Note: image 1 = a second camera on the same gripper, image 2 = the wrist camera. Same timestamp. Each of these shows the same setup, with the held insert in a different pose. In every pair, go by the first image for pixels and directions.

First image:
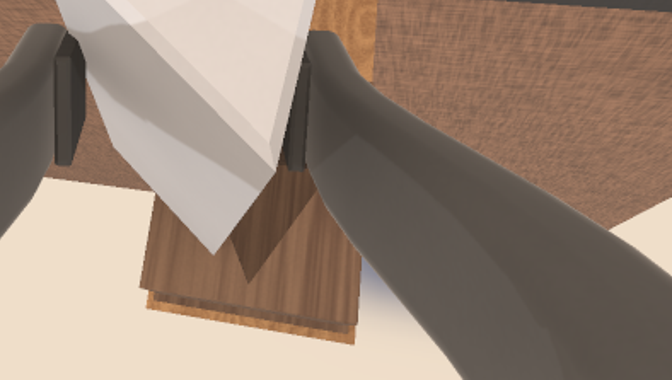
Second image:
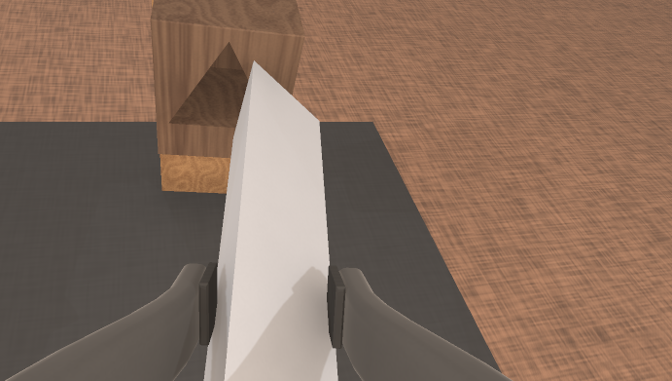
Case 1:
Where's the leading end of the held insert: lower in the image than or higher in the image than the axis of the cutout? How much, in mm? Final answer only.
2.4 mm higher
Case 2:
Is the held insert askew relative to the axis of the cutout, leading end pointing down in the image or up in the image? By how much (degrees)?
1° up
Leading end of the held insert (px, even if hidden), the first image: (192, 170)
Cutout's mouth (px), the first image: (261, 180)

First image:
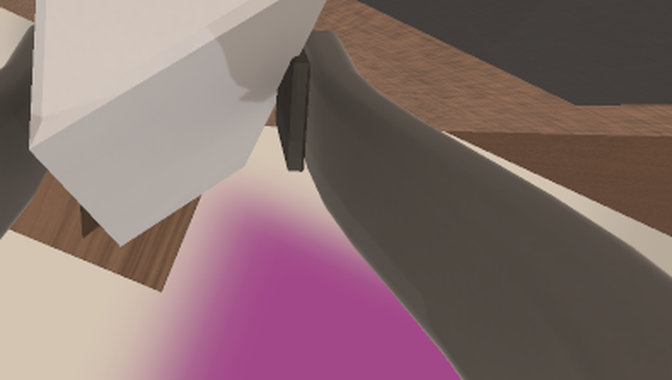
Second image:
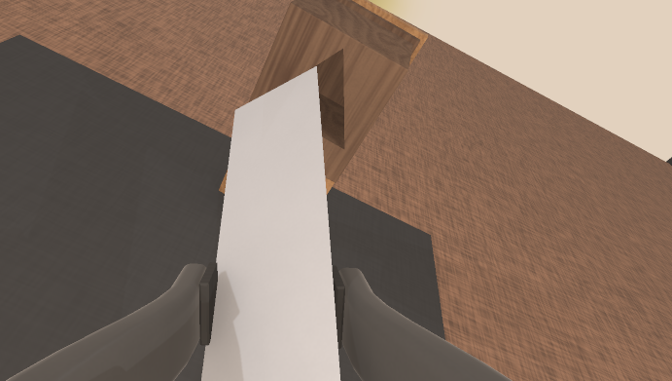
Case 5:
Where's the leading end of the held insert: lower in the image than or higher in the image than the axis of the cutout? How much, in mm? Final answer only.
3.1 mm lower
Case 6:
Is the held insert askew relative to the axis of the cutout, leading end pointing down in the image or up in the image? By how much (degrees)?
15° down
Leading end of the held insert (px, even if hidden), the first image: (162, 169)
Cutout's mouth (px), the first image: (121, 151)

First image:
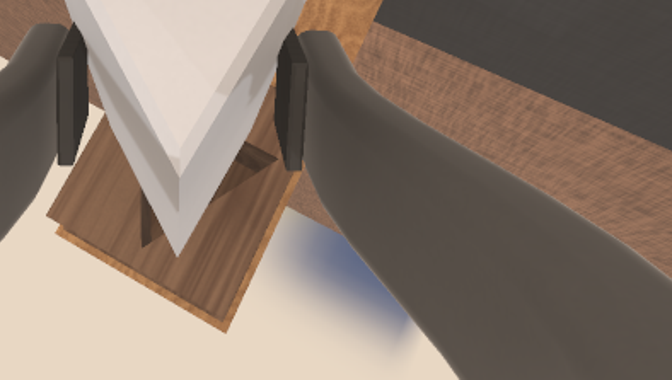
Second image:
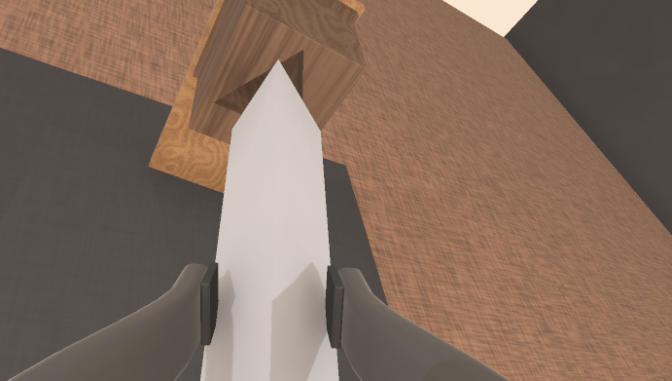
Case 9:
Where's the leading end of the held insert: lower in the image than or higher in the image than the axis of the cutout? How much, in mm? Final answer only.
3.2 mm lower
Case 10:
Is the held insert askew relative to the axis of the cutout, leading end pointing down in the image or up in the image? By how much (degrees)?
2° down
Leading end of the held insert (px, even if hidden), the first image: (179, 170)
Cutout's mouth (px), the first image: (186, 162)

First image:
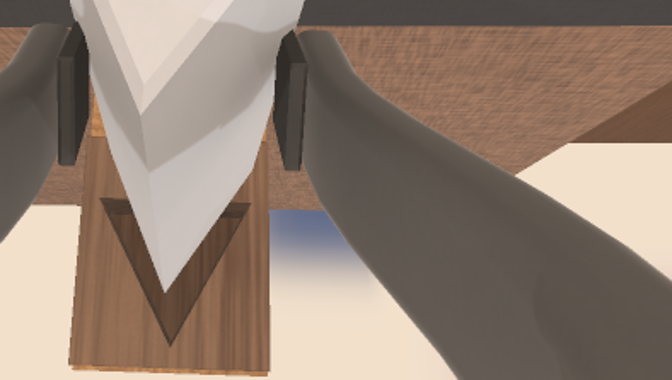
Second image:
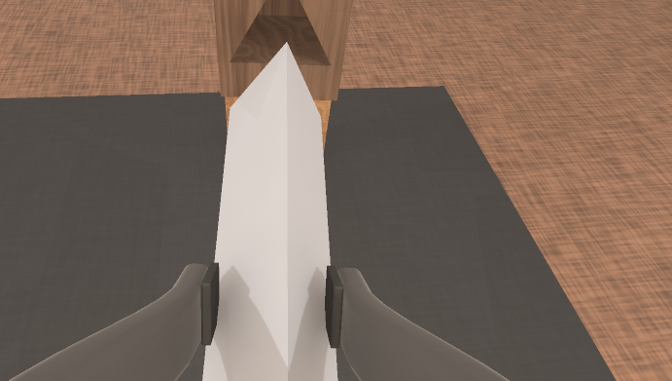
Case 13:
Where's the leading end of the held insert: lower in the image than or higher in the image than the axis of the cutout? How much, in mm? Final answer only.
8.3 mm higher
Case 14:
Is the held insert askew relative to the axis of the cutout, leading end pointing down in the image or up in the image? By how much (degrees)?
6° down
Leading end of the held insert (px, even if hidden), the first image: (176, 204)
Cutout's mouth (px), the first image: (173, 247)
